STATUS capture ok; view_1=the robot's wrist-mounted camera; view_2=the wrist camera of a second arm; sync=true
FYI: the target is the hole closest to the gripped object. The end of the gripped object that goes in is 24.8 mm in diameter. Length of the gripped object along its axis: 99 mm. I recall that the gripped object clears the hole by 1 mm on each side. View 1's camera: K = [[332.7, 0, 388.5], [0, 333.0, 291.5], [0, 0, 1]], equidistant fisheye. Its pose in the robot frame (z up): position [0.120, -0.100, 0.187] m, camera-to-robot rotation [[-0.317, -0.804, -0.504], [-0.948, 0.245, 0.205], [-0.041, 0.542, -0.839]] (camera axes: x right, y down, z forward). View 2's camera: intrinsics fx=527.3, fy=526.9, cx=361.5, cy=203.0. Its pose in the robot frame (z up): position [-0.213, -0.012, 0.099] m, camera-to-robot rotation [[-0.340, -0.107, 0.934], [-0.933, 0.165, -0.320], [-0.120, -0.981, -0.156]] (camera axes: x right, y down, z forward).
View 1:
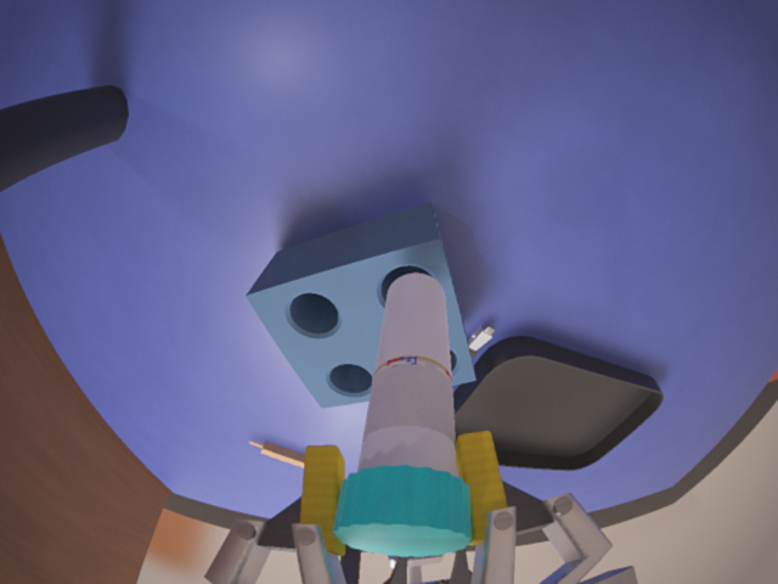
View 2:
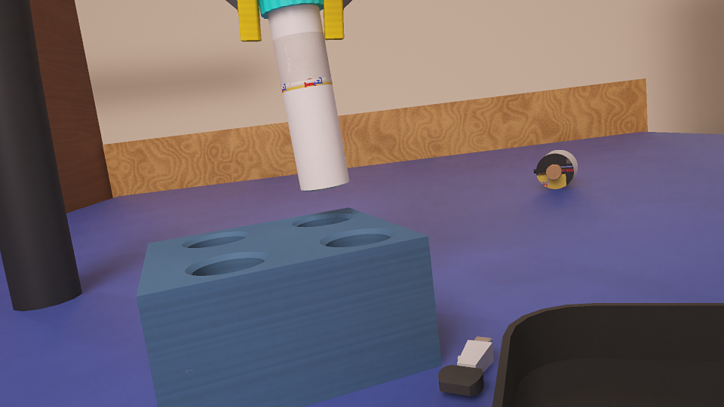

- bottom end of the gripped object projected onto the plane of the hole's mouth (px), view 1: (415, 279)
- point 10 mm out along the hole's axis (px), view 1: (408, 304)
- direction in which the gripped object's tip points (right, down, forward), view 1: [0.09, -0.54, 0.84]
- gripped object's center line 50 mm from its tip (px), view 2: (307, 87)
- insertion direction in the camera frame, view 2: [0.12, 0.98, 0.16]

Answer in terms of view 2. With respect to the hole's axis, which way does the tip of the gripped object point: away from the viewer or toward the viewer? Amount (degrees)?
0 degrees

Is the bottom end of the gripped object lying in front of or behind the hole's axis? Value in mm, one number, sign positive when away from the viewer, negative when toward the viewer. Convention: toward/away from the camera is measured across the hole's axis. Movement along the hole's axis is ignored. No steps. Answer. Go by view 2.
+7.0

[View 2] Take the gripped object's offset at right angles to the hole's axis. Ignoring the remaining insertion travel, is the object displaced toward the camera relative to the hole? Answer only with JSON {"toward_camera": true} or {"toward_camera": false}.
{"toward_camera": false}
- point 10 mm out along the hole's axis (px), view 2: (320, 200)
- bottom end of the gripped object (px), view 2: (325, 187)
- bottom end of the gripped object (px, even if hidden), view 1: (416, 297)
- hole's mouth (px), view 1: (408, 292)
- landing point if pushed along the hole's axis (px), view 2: (329, 216)
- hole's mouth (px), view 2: (322, 219)
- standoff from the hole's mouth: 15.1 mm

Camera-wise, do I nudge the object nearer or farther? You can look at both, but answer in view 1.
farther

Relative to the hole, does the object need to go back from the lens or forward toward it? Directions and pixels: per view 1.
Back from the lens, 7.0 mm.

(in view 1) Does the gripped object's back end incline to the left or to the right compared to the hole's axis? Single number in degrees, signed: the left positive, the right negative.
+3

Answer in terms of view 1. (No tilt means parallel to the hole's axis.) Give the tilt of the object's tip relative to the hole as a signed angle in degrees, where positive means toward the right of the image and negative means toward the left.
+3°
